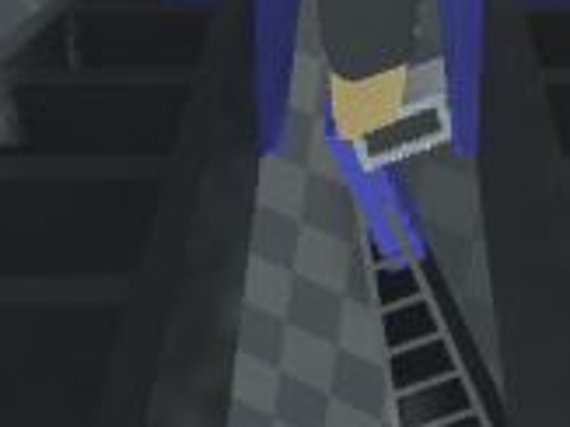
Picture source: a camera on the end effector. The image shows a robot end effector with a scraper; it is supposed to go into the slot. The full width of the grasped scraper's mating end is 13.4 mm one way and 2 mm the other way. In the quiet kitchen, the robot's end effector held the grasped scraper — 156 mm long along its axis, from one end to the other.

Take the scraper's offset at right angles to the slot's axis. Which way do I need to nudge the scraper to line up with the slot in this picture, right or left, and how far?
Right, 6.9 mm
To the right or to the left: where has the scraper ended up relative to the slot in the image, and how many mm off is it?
To the left, 6.9 mm
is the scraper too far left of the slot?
yes
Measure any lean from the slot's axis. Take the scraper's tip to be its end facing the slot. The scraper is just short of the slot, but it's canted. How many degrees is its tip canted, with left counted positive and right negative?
+5°
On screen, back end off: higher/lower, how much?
Higher, 24°
